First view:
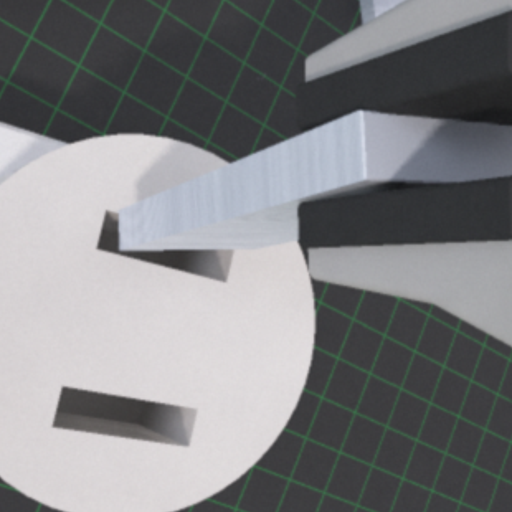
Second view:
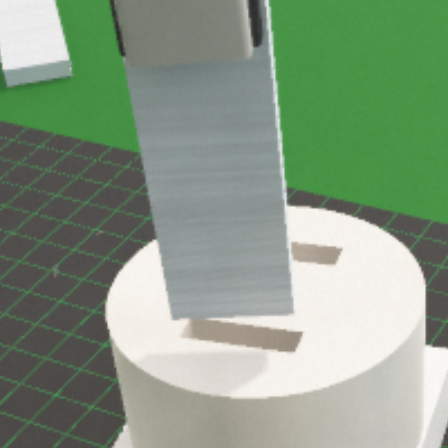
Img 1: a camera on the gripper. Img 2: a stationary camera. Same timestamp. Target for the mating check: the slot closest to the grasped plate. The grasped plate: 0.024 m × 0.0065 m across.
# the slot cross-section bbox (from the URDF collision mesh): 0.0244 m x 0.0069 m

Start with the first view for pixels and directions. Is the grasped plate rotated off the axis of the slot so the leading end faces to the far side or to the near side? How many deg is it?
Near side, 0.9°
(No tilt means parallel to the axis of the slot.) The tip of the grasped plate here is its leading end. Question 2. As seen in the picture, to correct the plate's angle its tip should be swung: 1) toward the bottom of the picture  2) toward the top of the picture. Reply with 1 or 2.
2
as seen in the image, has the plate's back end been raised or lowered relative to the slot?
it's been raised.
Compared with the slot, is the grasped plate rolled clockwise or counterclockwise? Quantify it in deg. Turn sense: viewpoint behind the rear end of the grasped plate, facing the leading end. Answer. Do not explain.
Counterclockwise, 15.1°
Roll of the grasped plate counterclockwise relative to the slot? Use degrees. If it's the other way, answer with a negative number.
+15.1
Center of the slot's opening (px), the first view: [168, 247]
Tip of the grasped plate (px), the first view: [189, 230]
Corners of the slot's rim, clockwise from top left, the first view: [105, 209], [235, 246], [226, 283], [96, 249]
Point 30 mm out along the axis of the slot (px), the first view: [238, 242]
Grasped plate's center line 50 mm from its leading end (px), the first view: [342, 187]
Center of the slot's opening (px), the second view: [241, 334]
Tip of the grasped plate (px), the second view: [233, 307]
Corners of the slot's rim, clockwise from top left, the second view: [190, 316], [304, 332], [294, 353], [179, 337]
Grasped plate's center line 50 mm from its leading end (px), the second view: [202, 76]
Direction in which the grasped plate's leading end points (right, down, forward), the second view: [0.07, 0.67, 0.74]
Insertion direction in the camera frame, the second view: [0.06, 0.71, 0.70]
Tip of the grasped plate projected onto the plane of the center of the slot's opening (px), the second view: [238, 343]
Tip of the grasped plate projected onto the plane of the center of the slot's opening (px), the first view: [171, 232]
